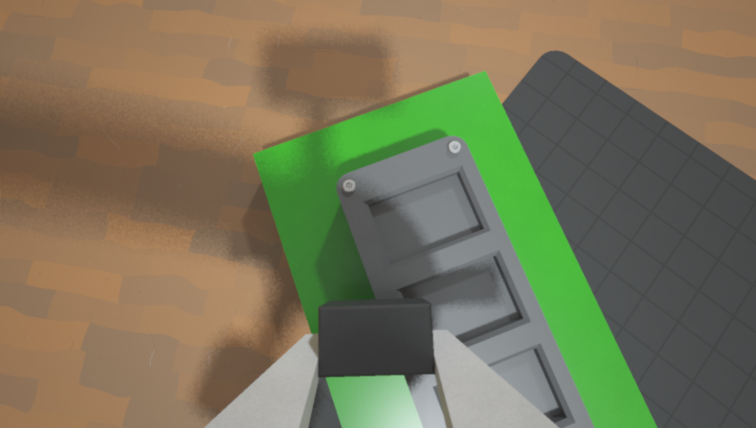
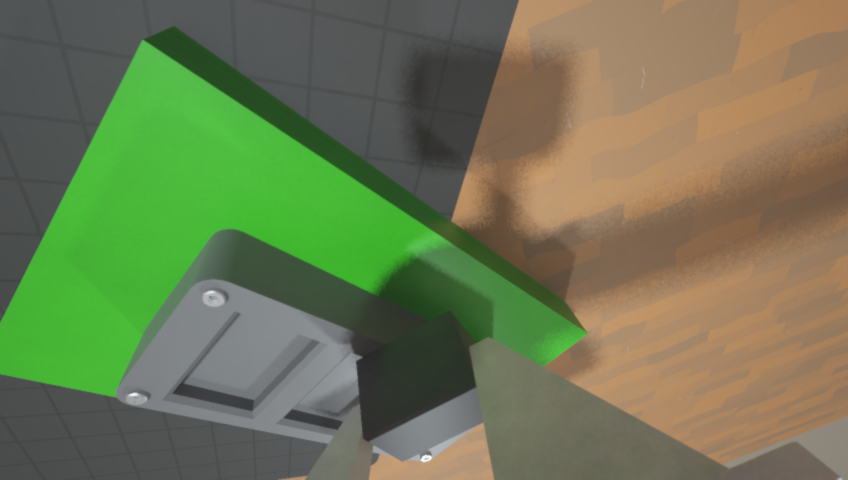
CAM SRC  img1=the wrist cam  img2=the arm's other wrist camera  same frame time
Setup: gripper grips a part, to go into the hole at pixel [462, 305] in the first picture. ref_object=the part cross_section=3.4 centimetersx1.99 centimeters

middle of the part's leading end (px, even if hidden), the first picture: (377, 326)
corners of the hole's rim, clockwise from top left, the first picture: (401, 292), (497, 255), (525, 319), (426, 358)
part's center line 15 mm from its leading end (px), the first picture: (376, 333)
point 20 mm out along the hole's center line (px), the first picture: (477, 311)
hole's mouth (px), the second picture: (346, 399)
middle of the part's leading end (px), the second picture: (417, 349)
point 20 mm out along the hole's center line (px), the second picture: (350, 460)
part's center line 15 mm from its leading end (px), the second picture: (427, 390)
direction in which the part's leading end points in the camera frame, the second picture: [-0.22, -0.58, 0.78]
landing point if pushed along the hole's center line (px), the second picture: (417, 348)
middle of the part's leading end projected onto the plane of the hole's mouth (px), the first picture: (377, 326)
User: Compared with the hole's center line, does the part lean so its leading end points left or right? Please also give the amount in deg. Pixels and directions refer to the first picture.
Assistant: 0°
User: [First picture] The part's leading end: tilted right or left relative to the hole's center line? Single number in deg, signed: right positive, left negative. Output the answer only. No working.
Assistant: 0
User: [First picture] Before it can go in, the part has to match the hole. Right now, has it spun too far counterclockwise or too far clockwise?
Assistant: clockwise
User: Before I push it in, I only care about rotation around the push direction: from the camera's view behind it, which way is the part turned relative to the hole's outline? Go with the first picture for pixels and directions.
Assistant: Clockwise
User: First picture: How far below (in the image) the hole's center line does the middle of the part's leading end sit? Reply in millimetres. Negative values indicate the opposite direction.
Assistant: 8
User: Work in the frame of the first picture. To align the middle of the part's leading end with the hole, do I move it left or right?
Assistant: right
